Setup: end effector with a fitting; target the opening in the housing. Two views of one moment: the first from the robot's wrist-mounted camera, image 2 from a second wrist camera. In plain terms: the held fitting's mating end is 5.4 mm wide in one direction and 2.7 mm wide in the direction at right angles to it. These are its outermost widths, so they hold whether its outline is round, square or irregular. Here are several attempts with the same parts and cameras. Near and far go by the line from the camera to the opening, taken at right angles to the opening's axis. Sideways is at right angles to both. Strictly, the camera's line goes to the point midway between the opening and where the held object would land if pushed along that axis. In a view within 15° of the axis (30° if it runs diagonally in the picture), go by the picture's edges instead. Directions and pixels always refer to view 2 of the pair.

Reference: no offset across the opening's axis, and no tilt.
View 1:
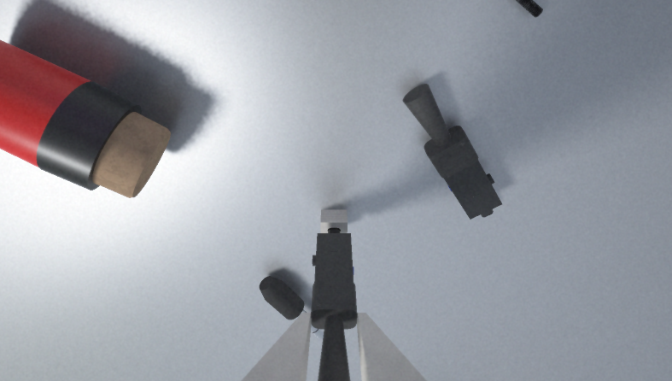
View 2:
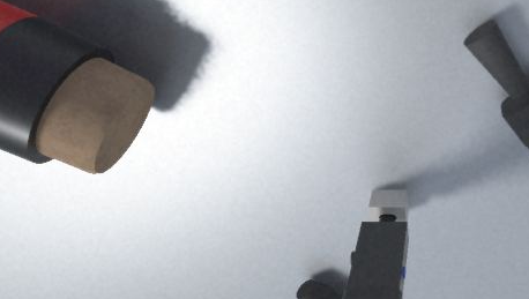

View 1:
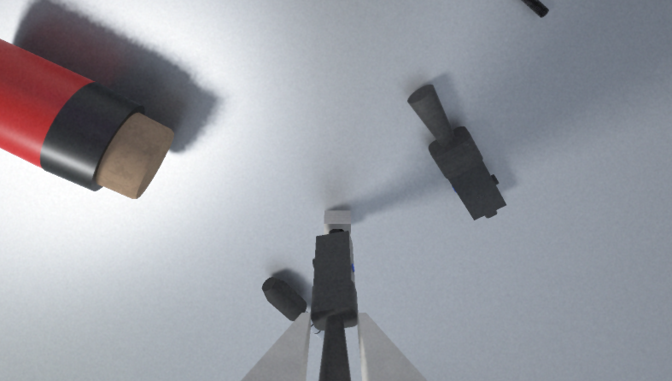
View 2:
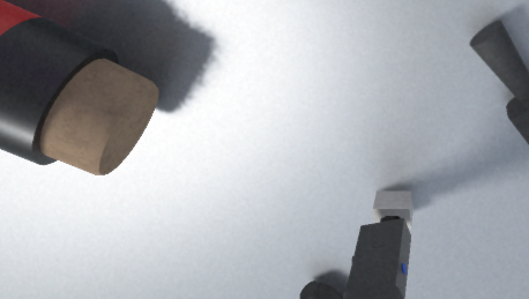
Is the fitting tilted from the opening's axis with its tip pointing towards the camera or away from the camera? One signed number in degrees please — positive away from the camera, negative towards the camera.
0.0
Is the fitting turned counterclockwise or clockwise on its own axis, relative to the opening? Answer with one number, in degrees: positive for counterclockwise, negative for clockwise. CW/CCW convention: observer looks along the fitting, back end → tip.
13.2

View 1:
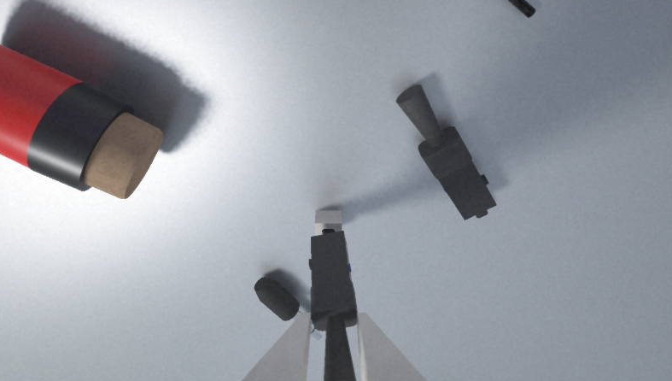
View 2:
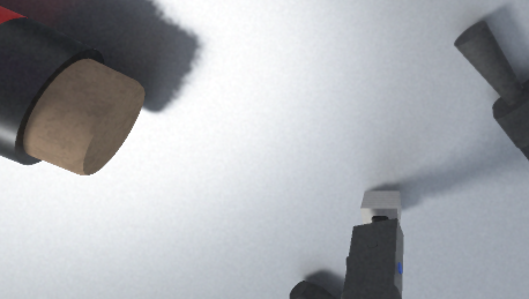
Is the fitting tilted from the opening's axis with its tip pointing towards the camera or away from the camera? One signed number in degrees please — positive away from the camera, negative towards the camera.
0.9
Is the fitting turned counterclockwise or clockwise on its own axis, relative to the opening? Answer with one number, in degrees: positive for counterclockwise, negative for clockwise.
10.7

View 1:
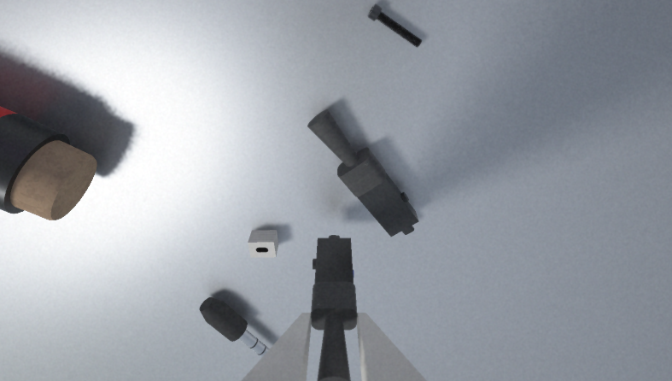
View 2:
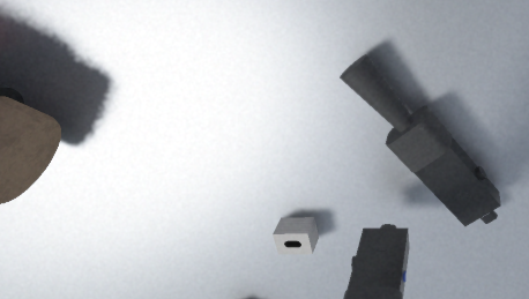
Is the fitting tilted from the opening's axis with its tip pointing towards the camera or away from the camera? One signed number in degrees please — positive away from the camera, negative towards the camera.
0.0
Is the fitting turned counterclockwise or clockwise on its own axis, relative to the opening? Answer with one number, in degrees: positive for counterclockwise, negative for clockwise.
-1.3

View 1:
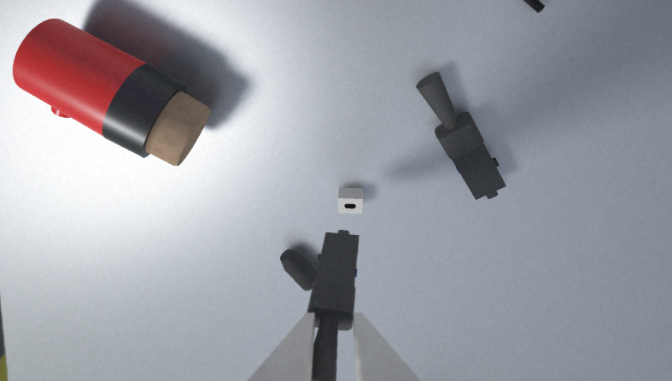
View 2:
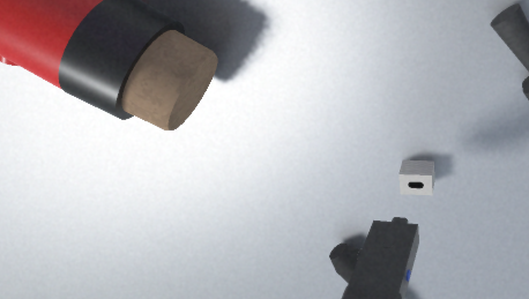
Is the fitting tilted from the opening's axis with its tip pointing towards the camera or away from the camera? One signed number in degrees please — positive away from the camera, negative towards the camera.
-0.9
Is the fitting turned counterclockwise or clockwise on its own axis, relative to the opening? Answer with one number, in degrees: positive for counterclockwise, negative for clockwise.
0.0

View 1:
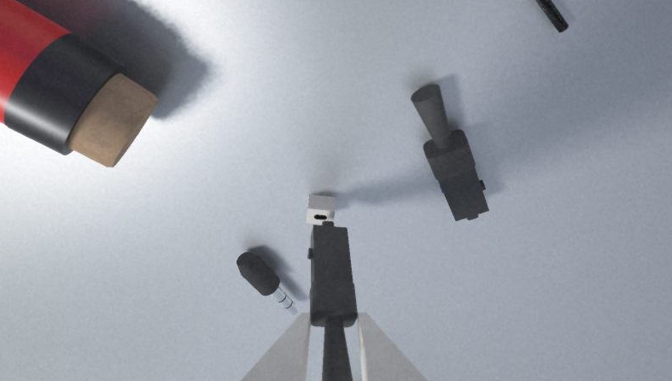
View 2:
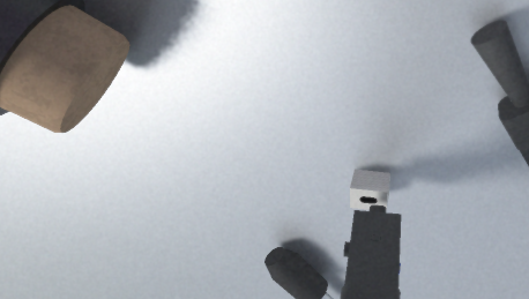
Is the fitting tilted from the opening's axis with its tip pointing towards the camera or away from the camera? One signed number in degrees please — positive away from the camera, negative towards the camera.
0.0
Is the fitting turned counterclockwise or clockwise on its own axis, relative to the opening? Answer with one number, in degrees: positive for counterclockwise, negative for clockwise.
-3.5
